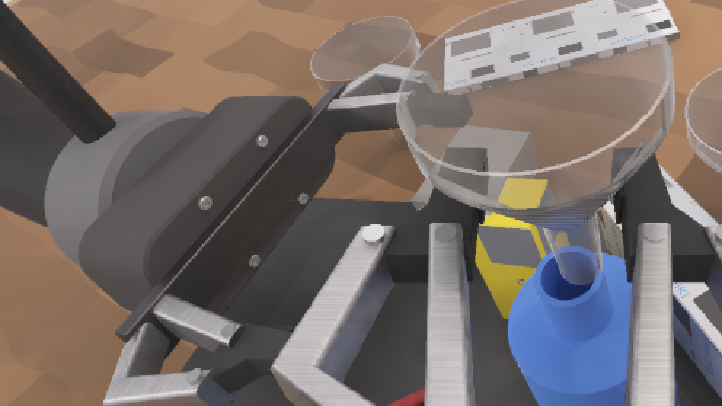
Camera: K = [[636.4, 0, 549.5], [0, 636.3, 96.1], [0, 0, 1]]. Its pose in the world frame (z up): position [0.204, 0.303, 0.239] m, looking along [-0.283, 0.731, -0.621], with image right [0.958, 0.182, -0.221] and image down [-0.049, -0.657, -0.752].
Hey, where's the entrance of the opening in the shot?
[568, 275]
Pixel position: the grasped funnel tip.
[581, 266]
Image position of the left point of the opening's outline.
[541, 284]
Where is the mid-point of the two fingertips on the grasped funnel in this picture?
[549, 162]
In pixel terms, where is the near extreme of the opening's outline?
[575, 298]
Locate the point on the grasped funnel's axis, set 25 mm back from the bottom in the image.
[566, 209]
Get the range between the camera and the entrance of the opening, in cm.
19.4 cm
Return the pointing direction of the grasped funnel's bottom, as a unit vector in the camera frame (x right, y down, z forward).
[0.18, 0.75, 0.64]
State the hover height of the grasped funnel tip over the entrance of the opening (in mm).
9.6
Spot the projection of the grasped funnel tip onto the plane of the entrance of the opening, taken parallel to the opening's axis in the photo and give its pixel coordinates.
[587, 285]
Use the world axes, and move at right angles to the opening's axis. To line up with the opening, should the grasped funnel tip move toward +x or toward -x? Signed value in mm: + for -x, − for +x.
6.5
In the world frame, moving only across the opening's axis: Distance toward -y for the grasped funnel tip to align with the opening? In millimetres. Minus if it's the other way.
-3.3
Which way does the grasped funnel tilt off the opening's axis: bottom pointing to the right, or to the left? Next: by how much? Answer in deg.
2 degrees left
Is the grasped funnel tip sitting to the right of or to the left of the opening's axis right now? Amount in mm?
4.5 mm right
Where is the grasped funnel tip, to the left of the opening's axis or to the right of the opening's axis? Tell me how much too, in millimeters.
4.5 mm right
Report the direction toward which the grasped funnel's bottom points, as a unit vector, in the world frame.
[-0.04, 0.01, -1.00]
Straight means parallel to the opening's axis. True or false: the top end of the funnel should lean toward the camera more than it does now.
False
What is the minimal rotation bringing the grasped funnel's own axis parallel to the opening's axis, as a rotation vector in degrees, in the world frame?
[-1, -3, 0]
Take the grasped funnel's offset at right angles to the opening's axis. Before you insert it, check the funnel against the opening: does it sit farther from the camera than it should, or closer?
Closer
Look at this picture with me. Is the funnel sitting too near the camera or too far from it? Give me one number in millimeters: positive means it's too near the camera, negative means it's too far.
+5.7 mm
